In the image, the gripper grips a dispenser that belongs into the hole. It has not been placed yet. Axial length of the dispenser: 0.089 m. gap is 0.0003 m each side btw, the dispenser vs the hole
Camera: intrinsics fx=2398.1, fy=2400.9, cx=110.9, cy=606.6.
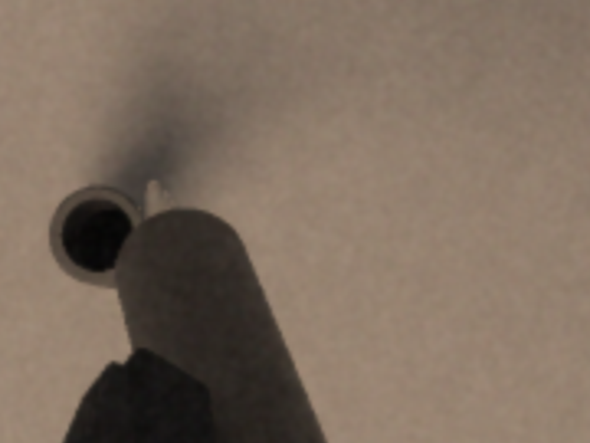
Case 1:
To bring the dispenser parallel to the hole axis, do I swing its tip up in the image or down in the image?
Down
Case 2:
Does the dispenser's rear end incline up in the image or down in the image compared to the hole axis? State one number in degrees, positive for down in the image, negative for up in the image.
18.8
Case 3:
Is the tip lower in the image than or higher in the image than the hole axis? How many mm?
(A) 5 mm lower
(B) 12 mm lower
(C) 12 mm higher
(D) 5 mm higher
D
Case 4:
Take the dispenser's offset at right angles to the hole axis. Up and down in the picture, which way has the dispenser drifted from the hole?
Up
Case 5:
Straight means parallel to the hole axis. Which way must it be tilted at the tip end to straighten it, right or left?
right
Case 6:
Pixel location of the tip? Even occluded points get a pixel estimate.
(153, 186)
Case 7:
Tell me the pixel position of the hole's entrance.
(97, 235)
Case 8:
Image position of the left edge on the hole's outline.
(61, 235)
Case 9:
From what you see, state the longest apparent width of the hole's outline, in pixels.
74 px
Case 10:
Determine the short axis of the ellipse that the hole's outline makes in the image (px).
72 px
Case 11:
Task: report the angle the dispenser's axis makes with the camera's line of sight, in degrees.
16.8°
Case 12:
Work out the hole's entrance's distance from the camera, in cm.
24.1 cm
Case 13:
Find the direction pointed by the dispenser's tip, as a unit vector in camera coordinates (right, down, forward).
[-0.08, -0.43, 0.90]
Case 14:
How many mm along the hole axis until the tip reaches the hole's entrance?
Unclear from nearly end-on: roughly 0 to 11 mm. A side view would help.
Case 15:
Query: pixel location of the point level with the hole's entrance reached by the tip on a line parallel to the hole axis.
(154, 187)
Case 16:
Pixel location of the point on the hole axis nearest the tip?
(96, 234)
